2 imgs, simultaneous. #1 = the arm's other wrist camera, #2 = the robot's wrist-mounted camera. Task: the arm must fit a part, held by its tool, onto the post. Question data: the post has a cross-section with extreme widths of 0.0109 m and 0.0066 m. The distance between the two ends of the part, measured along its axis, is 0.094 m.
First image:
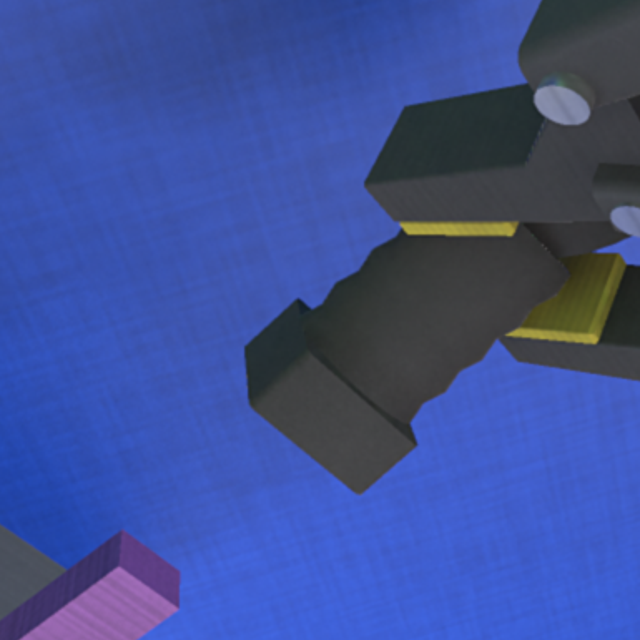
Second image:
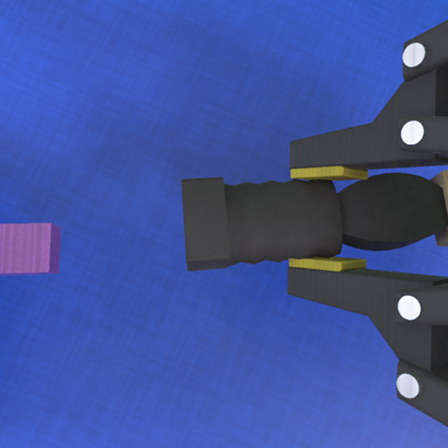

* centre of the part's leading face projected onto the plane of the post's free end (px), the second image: (56, 229)
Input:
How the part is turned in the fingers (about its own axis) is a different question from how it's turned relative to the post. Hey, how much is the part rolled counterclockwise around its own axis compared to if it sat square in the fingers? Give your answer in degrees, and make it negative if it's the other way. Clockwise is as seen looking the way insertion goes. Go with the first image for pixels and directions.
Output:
-14
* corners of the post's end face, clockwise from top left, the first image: (122, 529), (180, 571), (179, 609), (118, 566)
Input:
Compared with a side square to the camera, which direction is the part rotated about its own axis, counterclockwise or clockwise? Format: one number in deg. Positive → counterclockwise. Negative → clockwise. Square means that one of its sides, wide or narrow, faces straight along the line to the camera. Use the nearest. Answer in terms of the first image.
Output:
27
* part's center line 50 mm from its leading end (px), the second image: (385, 213)
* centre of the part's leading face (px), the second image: (184, 227)
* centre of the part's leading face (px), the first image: (300, 420)
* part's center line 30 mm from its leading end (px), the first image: (480, 258)
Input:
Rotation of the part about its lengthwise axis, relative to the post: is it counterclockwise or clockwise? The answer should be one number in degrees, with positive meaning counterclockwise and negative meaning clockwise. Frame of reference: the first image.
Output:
-4
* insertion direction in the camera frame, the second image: [-1.00, 0.02, -0.08]
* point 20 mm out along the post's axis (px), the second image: (144, 246)
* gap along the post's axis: 29 mm
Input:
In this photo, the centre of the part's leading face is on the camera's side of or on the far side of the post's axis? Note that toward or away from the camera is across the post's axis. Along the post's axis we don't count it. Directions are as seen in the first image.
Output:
camera's side
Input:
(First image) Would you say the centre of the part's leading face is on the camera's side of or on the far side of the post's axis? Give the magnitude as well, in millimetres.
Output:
camera's side, 2 mm
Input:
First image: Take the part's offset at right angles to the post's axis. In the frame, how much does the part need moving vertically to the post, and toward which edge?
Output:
4 mm, toward the bottom edge
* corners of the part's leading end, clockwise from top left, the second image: (180, 177), (182, 196), (187, 272), (186, 262)
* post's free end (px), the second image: (55, 248)
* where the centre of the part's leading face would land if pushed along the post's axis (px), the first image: (126, 549)
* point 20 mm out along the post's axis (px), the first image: (268, 482)
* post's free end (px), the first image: (150, 568)
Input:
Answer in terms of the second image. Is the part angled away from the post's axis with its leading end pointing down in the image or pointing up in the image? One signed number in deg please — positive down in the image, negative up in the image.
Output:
3
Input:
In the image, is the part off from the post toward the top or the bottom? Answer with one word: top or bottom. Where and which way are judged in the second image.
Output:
top
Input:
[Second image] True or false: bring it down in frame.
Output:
True
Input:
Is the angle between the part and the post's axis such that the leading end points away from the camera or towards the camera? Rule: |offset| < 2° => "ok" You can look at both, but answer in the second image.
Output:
towards
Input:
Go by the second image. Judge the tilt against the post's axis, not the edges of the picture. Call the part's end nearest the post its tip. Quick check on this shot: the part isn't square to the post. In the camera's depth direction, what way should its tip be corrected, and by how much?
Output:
Away from the camera, 4°
